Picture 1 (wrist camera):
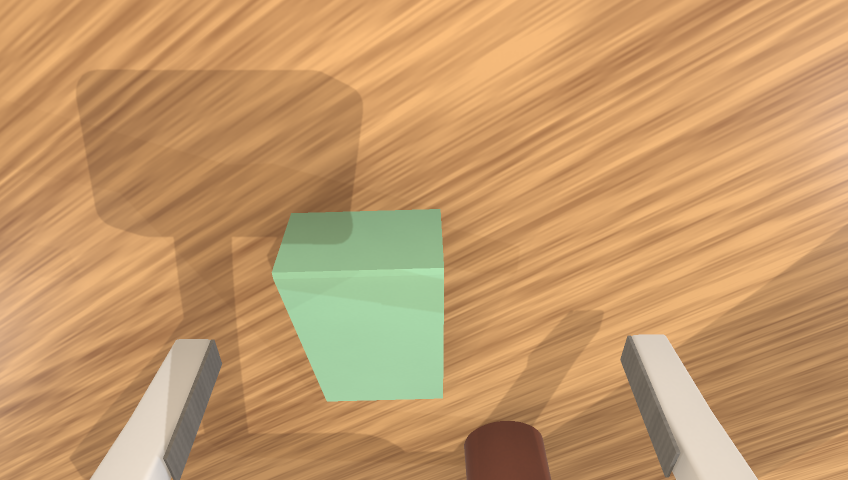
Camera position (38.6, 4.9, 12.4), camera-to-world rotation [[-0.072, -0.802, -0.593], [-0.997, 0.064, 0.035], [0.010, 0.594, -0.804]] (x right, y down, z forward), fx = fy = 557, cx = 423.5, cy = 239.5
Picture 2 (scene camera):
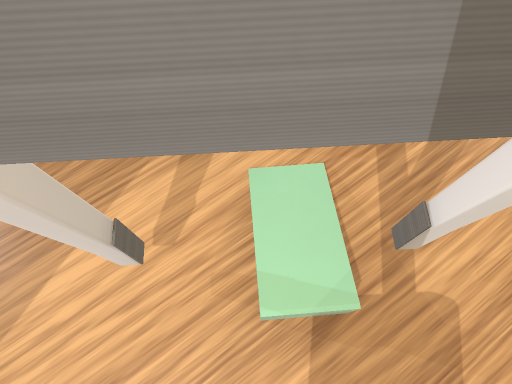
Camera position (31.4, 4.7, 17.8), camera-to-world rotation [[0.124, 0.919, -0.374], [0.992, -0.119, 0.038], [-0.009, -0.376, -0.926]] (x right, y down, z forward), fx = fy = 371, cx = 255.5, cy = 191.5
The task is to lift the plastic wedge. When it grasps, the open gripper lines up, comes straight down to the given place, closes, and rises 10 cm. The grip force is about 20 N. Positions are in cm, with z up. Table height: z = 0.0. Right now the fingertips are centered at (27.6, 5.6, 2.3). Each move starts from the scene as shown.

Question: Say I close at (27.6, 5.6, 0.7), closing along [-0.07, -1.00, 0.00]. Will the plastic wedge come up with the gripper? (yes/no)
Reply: yes

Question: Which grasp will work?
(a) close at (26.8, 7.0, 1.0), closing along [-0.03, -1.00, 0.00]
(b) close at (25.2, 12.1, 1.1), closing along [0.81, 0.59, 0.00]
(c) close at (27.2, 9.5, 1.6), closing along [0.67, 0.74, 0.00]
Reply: (a)

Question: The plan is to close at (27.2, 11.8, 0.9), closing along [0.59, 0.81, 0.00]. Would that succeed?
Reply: No.

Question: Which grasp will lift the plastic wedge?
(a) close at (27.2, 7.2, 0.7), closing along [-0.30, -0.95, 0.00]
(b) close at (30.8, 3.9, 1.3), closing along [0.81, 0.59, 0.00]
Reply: (a)

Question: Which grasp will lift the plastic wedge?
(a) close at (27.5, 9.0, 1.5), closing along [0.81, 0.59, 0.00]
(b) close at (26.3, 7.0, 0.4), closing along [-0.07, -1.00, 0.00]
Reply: (b)
